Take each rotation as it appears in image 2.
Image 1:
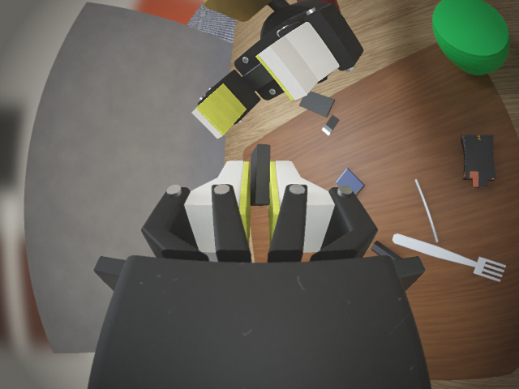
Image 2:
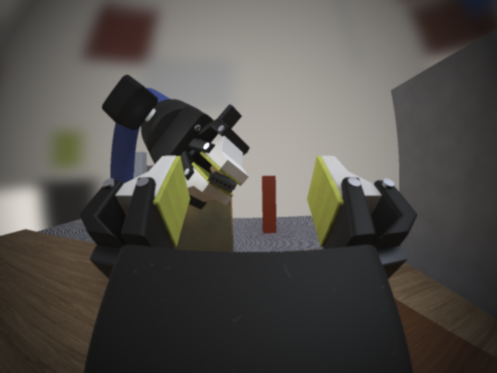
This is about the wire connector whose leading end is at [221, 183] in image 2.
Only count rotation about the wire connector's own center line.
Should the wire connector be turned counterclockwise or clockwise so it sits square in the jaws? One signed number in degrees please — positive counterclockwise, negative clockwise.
-11

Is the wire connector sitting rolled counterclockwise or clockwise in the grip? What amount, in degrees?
11° counterclockwise
